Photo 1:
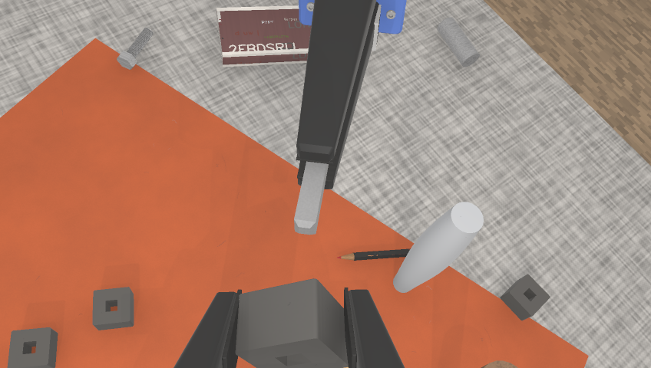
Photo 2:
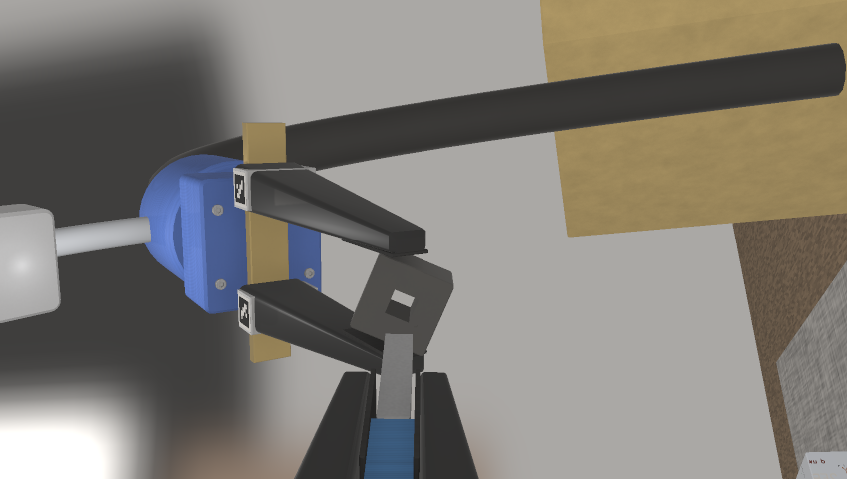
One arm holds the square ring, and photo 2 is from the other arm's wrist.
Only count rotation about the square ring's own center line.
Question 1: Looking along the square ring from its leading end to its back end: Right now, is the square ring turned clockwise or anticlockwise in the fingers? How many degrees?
clockwise, 23°

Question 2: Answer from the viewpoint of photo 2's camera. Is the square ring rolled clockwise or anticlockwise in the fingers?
clockwise

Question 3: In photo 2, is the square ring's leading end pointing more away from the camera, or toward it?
toward
